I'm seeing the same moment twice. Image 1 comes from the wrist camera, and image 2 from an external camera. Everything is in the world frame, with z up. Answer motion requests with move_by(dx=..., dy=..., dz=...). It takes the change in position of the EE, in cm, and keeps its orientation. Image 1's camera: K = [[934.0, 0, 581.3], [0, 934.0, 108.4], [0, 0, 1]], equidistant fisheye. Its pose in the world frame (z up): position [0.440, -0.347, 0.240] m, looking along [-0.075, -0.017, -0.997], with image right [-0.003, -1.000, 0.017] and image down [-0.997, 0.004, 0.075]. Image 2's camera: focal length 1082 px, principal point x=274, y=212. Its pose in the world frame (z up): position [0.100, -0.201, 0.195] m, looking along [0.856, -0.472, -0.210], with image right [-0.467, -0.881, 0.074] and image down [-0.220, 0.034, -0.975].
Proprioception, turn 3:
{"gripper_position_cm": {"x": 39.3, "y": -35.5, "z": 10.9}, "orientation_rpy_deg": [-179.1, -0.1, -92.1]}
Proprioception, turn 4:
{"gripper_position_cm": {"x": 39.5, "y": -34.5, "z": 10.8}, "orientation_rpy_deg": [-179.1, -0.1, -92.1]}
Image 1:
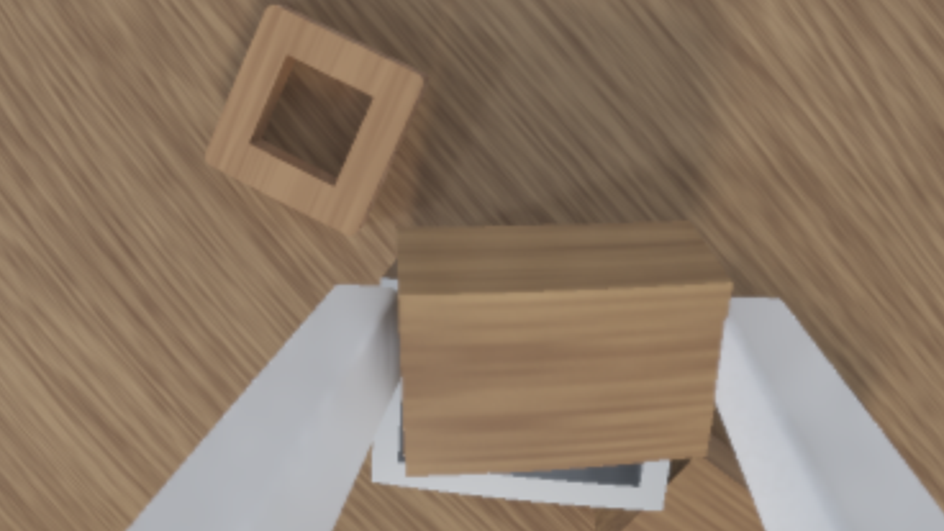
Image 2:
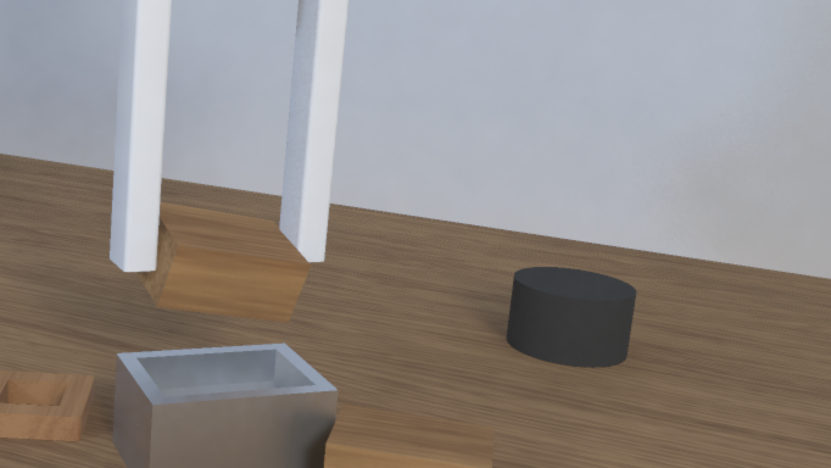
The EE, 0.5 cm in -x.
move_by(dx=-0.5, dy=0.0, dz=0.0)

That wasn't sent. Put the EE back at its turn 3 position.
move_by(dx=-0.2, dy=-1.0, dz=0.1)

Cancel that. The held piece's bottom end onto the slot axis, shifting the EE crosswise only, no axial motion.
move_by(dx=-2.3, dy=0.4, dz=0.0)
